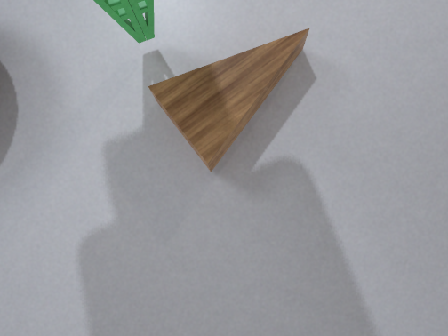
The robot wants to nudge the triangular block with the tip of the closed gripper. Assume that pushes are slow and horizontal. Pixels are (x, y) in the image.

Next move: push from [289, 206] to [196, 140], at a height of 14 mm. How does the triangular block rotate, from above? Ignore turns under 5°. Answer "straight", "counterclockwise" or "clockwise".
clockwise
